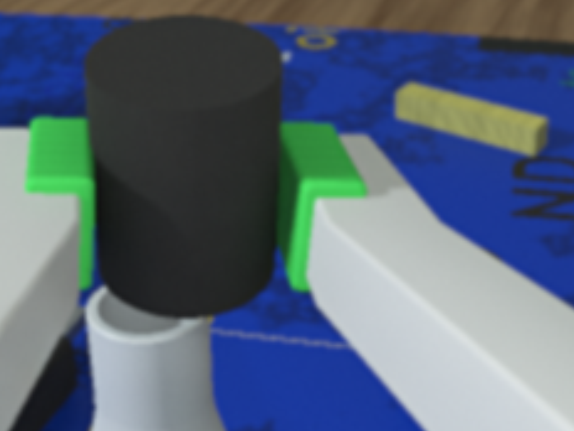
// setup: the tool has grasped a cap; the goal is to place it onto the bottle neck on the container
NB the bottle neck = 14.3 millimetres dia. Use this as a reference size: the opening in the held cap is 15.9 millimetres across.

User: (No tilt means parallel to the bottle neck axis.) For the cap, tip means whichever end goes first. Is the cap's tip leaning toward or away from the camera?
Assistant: It's leaning away from the camera.
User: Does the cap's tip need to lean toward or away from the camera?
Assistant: It needs to lean toward the camera.
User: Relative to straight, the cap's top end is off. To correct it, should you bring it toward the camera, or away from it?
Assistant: away
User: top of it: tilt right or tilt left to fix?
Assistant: left
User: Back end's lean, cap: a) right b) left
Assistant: a
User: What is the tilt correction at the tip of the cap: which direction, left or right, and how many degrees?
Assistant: Right, 2°
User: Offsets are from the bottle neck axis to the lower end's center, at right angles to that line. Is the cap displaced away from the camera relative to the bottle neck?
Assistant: No
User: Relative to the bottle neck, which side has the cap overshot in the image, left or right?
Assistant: Right
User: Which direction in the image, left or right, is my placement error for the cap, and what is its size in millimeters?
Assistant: Right, 5 mm
